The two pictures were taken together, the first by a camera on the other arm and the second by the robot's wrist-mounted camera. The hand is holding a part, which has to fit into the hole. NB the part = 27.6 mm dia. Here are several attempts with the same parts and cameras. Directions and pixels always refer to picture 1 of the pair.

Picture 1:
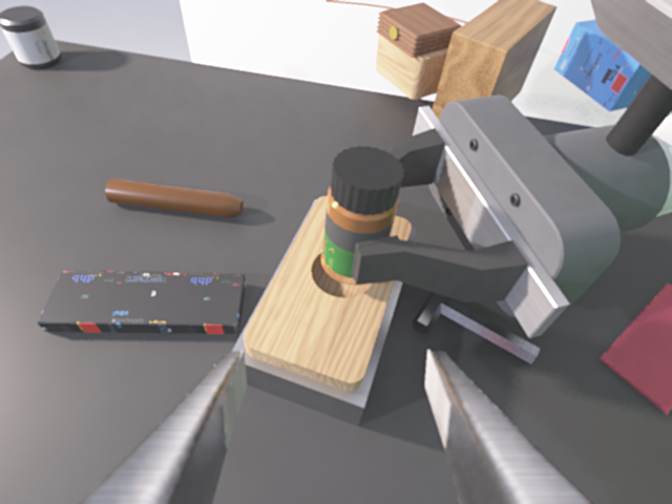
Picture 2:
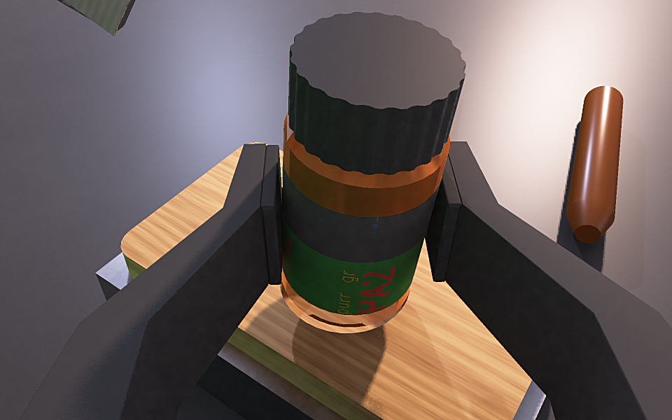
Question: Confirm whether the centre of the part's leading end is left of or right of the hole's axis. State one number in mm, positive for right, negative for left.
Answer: +3

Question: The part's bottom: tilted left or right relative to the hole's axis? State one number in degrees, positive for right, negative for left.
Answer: -1

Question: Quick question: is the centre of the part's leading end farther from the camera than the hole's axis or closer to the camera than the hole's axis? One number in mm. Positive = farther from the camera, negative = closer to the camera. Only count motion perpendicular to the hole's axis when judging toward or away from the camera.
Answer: +1

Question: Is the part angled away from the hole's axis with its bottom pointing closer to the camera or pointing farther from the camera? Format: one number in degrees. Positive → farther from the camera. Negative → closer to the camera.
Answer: -3
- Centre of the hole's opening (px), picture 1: (342, 271)
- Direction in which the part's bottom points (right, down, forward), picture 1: [-0.09, 0.67, 0.74]

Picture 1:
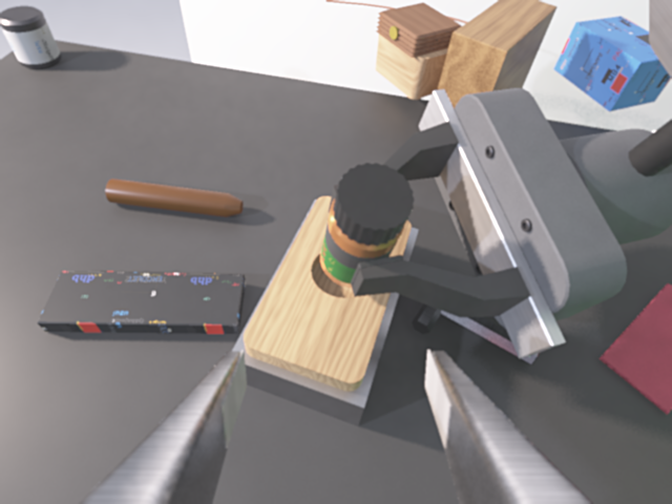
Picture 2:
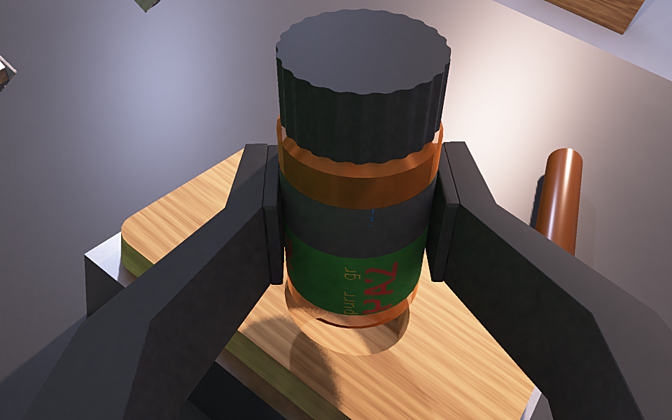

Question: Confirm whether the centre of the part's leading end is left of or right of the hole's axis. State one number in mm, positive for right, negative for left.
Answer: +3

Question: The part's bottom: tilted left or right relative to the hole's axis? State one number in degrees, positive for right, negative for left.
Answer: -5

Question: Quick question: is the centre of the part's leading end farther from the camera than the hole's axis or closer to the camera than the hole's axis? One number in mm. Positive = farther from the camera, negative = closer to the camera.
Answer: -1

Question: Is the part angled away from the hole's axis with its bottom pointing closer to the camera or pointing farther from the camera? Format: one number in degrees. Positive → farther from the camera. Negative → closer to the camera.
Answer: +13
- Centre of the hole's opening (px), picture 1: (342, 271)
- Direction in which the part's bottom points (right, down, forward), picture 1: [-0.12, 0.42, 0.90]

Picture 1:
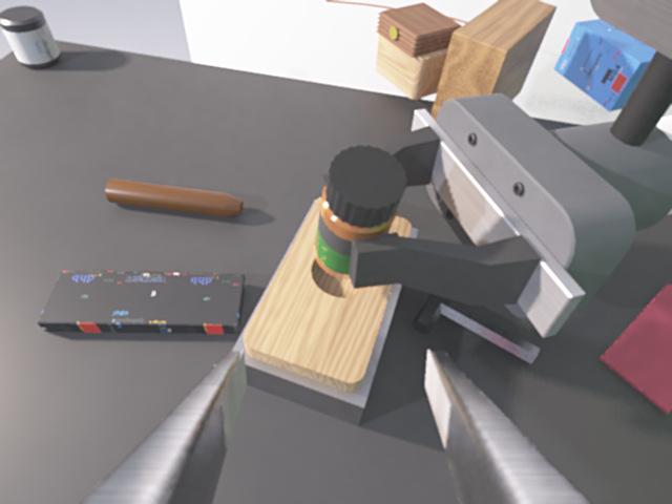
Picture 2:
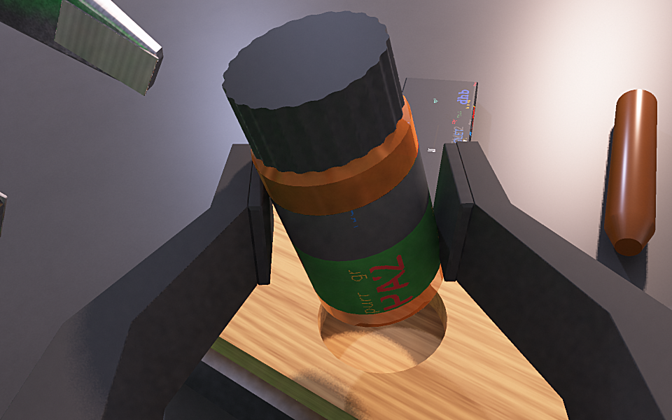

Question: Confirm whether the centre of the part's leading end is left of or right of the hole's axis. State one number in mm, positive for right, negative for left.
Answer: 0

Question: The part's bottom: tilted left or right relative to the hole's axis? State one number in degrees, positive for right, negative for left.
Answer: -5

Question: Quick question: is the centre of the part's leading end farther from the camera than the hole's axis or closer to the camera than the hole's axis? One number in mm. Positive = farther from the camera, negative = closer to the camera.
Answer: 0

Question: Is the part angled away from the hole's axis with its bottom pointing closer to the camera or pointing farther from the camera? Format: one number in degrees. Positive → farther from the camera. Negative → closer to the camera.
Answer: +10
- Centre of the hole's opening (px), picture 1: (342, 271)
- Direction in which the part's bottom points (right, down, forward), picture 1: [-0.12, 0.47, 0.87]

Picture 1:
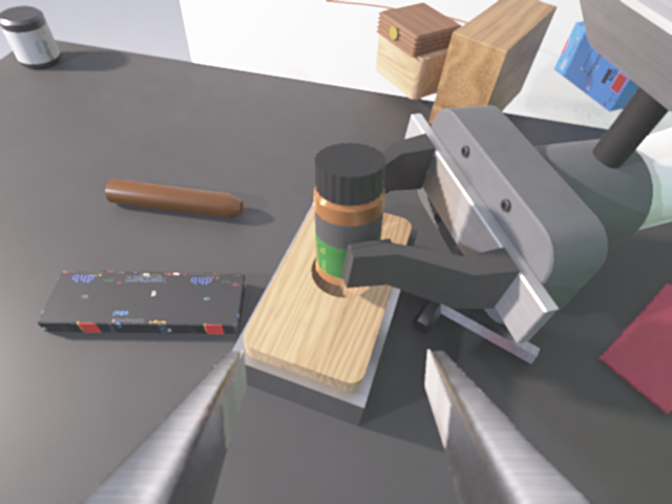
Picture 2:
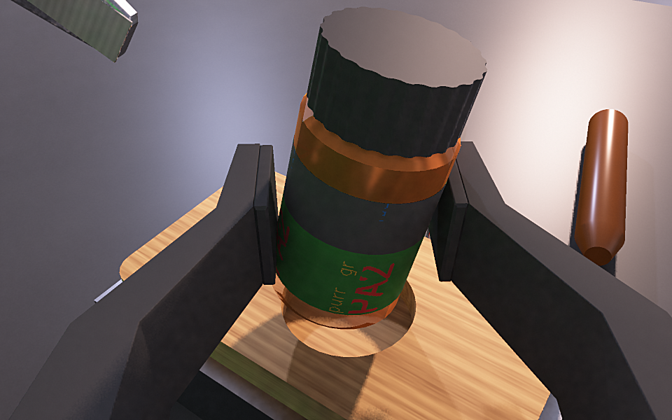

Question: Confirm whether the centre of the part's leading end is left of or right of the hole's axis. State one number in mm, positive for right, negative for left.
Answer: +2

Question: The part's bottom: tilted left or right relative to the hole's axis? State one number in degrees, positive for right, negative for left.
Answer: +5

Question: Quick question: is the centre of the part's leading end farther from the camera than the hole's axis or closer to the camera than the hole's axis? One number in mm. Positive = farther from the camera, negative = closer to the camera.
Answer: -3

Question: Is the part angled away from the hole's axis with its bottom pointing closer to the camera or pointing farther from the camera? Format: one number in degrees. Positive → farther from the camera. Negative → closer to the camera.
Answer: -10
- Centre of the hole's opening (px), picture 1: (342, 271)
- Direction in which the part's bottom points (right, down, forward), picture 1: [0.00, 0.76, 0.65]

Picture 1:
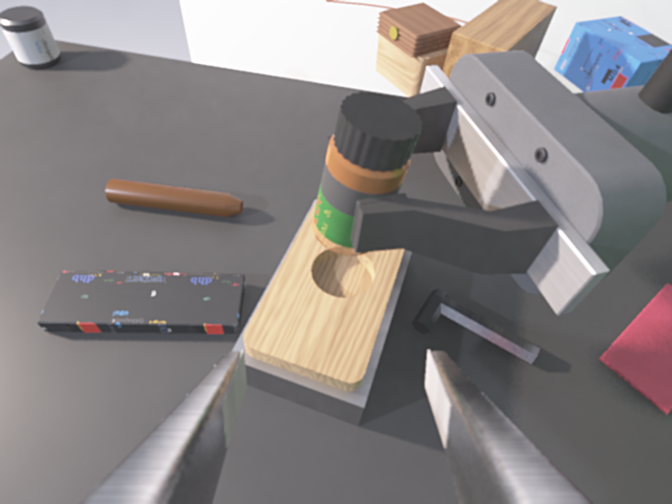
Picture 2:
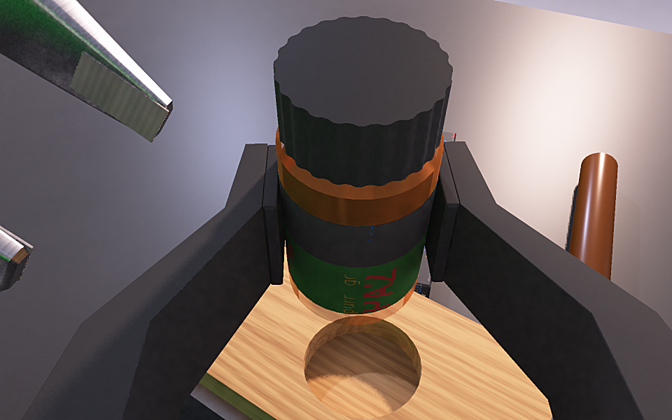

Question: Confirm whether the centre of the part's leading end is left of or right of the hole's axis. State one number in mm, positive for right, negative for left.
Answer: -1

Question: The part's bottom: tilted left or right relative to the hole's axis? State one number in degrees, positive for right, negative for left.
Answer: -7

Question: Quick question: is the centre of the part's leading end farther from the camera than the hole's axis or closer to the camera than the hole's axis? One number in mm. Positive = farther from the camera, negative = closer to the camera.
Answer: -4

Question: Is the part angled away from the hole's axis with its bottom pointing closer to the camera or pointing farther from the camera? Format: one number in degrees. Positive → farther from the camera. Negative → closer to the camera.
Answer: -3
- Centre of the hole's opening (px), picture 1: (342, 271)
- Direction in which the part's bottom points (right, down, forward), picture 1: [-0.19, 0.64, 0.74]
